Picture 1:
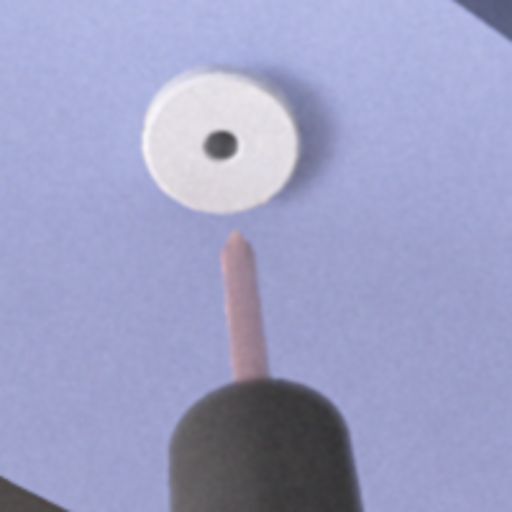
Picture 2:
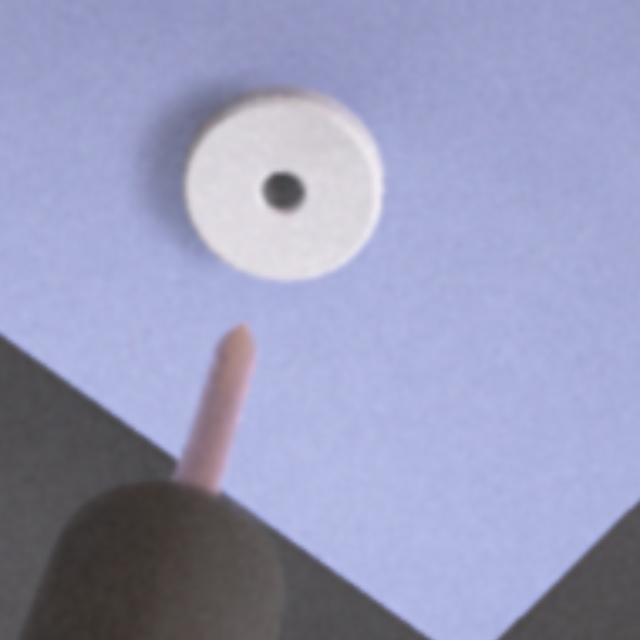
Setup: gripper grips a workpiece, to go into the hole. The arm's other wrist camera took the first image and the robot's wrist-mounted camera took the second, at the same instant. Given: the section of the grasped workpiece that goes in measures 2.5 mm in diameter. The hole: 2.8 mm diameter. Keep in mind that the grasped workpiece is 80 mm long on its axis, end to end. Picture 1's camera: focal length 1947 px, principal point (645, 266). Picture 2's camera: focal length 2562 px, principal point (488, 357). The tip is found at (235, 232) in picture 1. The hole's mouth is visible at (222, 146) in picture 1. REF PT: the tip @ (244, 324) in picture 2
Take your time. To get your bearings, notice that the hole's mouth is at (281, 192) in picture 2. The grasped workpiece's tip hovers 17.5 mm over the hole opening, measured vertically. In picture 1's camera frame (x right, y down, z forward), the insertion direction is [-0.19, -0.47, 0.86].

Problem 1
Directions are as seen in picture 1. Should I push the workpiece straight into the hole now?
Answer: No. Tilt the workpiece's tail end 2 degrees left, pivoting on its tip. Move the workpiece 0.9 mm left and 0.9 mm to the far side. Then slide it straight in.
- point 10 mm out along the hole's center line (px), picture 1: (223, 199)
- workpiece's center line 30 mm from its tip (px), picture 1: (261, 456)
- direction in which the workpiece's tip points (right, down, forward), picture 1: [-0.23, -0.49, 0.84]
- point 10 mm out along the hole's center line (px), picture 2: (269, 257)
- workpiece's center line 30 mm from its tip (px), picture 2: (166, 587)
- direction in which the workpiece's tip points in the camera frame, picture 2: [0.04, -0.43, 0.90]
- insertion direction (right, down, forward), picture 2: [0.00, -0.45, 0.89]
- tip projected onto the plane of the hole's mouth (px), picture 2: (266, 204)
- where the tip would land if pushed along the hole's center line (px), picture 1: (233, 136)
